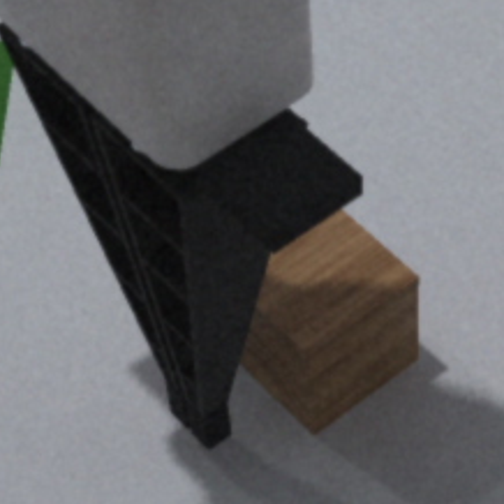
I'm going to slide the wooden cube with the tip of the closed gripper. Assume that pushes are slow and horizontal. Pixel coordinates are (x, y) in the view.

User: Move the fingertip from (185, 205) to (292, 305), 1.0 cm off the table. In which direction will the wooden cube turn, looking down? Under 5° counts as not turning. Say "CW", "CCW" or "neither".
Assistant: neither
